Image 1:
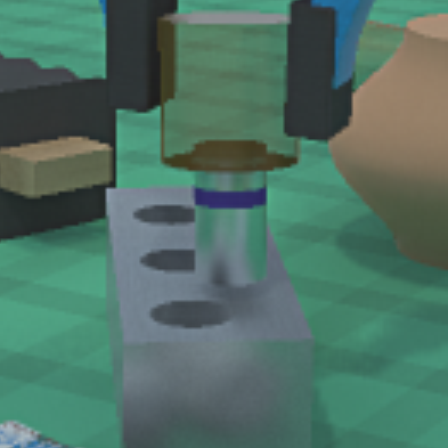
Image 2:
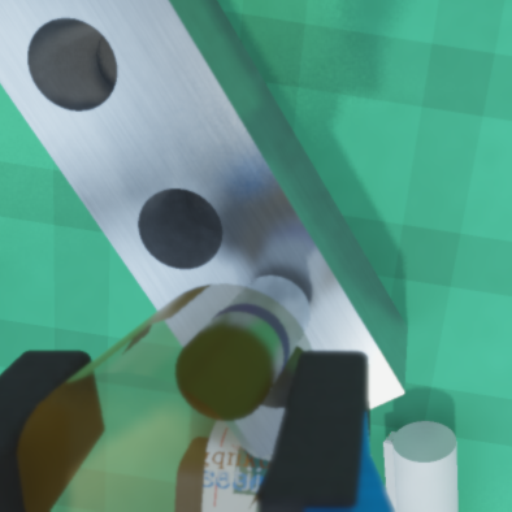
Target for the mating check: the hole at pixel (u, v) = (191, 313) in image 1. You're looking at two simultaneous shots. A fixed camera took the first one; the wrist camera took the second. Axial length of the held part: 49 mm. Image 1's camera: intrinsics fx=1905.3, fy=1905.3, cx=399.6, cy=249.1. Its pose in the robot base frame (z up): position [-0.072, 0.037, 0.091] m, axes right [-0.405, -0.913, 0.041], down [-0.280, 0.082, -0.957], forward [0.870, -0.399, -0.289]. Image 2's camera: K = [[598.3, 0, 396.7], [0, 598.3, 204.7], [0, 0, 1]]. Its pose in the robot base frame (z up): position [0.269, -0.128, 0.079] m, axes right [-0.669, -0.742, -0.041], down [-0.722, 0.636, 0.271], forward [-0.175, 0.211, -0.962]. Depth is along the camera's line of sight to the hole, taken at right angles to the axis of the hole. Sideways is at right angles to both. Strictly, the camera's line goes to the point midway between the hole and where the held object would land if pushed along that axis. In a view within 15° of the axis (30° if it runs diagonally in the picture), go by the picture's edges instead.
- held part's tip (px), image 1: [231, 277]
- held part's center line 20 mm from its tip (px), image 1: [230, 173]
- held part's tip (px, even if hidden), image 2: [274, 310]
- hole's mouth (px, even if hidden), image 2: [274, 373]
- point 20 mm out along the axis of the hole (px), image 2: [244, 441]
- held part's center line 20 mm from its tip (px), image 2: [235, 360]
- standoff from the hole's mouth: 3 mm
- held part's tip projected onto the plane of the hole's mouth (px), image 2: [277, 303]
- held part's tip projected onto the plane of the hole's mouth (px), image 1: [230, 291]
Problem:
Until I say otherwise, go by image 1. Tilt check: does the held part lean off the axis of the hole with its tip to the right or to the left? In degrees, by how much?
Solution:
right, 1°
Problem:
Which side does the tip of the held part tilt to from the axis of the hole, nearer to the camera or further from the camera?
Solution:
nearer
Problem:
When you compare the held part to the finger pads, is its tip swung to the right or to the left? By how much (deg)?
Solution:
right, 5°
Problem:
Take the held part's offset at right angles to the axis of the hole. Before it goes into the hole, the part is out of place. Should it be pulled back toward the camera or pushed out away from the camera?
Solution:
Pulled back
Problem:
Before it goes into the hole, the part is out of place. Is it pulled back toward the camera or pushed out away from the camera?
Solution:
Pushed out
